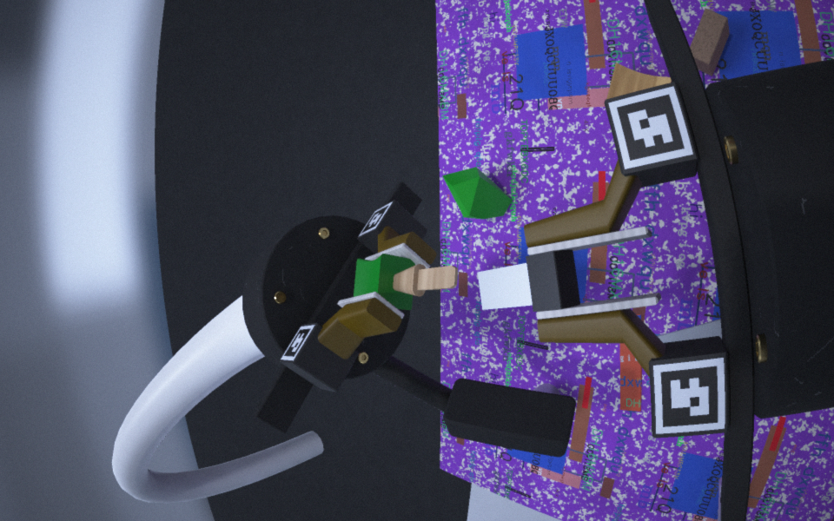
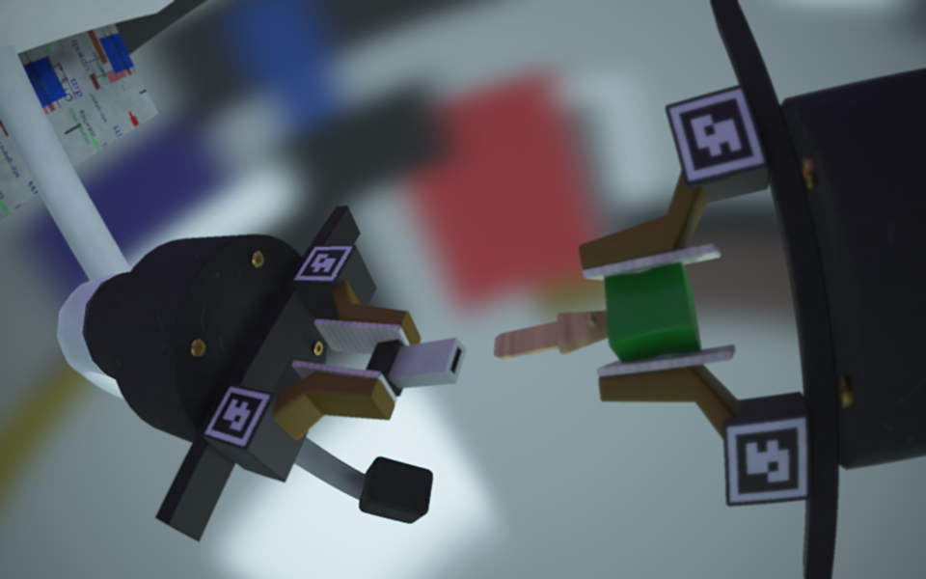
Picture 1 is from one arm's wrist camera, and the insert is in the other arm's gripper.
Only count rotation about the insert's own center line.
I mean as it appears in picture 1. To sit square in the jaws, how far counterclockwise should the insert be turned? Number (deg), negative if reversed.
-29
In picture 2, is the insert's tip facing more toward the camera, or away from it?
Away
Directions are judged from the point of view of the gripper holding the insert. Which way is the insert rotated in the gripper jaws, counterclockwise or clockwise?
Clockwise
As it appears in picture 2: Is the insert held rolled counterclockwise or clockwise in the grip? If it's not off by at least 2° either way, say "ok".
Clockwise
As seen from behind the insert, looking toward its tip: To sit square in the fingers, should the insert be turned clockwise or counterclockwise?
Counterclockwise
